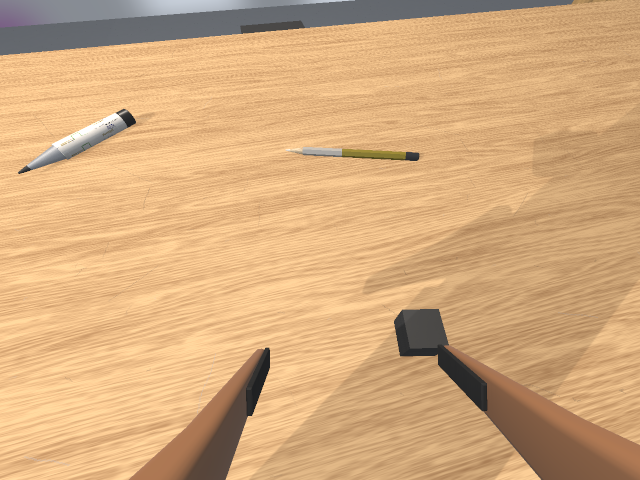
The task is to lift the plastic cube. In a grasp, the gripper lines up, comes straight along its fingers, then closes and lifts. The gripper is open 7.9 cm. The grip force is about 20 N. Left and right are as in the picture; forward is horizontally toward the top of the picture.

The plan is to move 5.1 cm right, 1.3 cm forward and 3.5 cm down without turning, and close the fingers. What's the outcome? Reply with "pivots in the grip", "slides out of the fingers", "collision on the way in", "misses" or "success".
success
